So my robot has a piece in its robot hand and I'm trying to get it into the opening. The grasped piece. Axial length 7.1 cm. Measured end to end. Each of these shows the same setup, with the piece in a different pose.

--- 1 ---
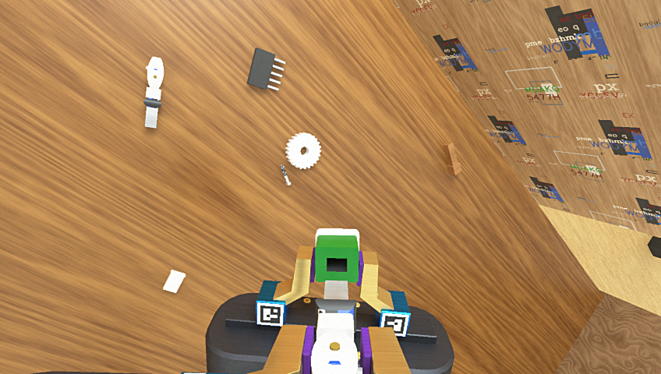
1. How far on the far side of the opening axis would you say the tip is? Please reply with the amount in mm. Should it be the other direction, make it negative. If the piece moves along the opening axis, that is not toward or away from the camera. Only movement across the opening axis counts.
0
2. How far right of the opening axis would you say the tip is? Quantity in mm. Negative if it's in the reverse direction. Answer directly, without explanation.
0
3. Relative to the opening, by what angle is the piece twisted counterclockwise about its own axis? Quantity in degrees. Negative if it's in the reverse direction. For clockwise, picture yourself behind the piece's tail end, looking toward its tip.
0
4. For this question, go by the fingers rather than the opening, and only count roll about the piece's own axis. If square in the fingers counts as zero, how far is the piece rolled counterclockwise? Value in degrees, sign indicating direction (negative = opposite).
0
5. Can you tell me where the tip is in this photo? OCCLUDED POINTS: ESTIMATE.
[336, 287]
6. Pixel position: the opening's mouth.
[336, 264]

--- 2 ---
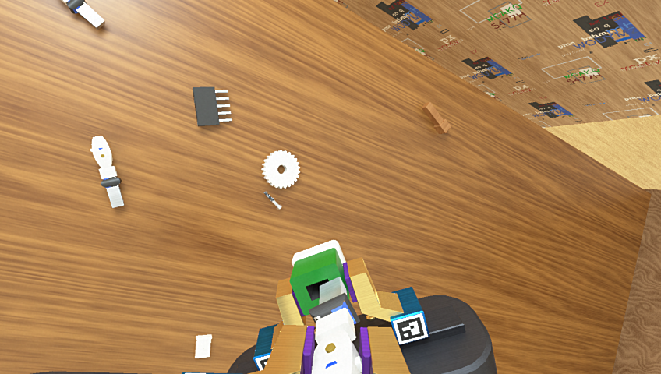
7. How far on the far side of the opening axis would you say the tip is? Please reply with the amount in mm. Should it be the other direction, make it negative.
-2
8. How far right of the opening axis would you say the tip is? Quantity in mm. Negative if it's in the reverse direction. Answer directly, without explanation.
6
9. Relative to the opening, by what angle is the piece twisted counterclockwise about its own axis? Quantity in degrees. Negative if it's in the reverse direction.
6
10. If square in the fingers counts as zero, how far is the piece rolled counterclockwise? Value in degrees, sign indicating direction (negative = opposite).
27
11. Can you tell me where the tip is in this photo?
[332, 286]
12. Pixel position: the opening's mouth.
[319, 289]
